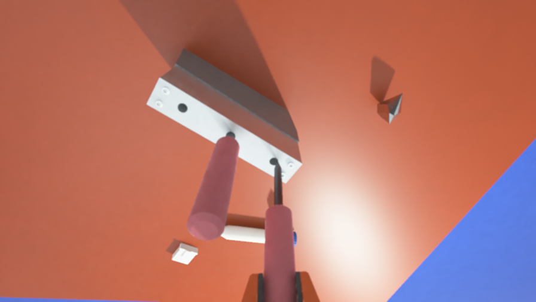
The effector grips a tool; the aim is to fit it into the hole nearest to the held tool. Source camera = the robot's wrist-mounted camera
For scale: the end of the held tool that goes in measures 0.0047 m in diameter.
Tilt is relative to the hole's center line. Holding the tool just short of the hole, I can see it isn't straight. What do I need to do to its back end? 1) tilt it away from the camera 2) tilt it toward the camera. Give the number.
2
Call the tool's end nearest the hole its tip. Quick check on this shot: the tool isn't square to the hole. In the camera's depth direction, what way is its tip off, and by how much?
Toward the camera, 9°
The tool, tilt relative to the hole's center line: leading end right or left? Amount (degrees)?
right, 1°
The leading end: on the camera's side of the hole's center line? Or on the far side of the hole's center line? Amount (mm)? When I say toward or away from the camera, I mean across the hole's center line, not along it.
camera's side, 0.2 mm
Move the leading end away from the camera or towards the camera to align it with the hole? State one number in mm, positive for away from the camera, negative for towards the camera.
0.2
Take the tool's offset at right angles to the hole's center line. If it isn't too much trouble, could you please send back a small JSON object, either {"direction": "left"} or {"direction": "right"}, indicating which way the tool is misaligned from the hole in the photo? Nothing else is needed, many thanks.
{"direction": "right"}
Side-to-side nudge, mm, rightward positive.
-2.4 mm
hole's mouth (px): x=273, y=161
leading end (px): x=277, y=161
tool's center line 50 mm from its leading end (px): x=279, y=230
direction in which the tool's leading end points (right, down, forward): [0.01, -0.61, 0.79]
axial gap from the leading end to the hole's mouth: 0.2 mm
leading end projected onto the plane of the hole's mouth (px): x=277, y=161
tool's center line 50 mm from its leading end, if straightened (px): x=280, y=218
